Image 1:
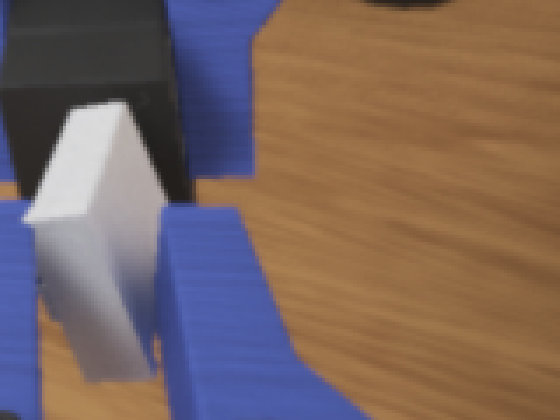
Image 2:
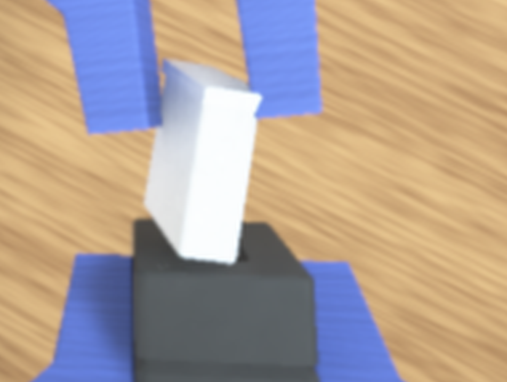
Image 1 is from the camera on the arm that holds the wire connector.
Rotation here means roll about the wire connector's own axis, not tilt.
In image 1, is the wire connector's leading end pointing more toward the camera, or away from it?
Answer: Away
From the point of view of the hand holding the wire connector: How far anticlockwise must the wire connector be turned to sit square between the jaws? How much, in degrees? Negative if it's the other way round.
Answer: -24
